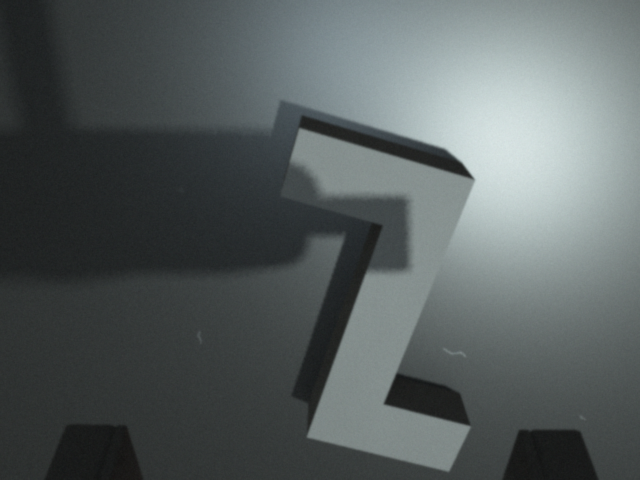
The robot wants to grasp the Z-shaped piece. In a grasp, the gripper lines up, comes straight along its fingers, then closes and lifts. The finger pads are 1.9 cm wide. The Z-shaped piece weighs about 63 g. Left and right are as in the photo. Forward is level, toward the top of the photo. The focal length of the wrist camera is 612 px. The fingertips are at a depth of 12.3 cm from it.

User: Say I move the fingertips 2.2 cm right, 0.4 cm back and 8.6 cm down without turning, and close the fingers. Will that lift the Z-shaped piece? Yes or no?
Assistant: Yes

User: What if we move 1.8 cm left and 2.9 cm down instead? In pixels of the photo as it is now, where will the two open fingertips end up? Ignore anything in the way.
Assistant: (95, 369) and (401, 372)

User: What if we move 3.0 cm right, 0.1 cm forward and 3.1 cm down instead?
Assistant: (293, 364) and (597, 367)
